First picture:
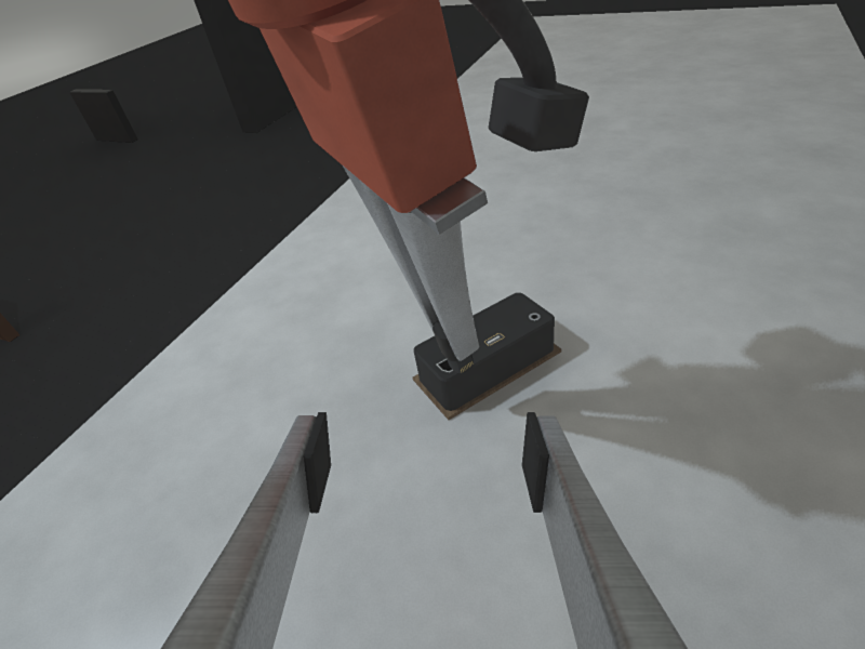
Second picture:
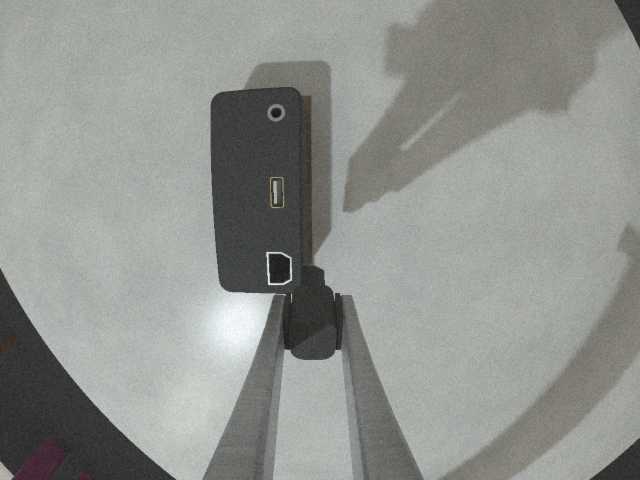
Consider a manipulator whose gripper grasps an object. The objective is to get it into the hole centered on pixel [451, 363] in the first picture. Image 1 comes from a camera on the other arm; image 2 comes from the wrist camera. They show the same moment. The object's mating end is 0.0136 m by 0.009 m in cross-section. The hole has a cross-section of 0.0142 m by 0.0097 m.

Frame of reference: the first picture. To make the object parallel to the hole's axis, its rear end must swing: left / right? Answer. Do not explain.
right

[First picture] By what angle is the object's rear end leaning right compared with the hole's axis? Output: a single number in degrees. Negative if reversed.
-8

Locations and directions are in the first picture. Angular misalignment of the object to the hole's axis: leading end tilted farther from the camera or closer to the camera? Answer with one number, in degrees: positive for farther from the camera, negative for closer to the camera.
8

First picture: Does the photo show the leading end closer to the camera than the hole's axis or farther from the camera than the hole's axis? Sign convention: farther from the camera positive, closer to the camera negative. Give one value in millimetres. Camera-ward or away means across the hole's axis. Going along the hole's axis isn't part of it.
-14.0

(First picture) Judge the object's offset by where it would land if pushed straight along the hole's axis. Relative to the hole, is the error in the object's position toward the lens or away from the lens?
Toward the lens

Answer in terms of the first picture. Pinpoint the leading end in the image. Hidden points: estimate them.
[463, 364]

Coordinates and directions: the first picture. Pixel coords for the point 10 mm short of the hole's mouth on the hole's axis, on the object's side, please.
[449, 352]

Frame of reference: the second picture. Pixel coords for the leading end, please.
[312, 279]

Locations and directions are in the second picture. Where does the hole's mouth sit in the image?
[279, 268]

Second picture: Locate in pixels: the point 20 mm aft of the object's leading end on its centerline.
[312, 309]

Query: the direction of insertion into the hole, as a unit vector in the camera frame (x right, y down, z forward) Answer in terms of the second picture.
[0.03, -0.24, 0.97]

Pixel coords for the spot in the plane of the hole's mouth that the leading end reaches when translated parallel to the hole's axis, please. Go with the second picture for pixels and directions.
[314, 270]

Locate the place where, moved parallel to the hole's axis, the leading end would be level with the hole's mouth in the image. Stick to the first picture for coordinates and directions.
[465, 378]

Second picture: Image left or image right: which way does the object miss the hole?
Image right

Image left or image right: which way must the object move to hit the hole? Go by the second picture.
Image left
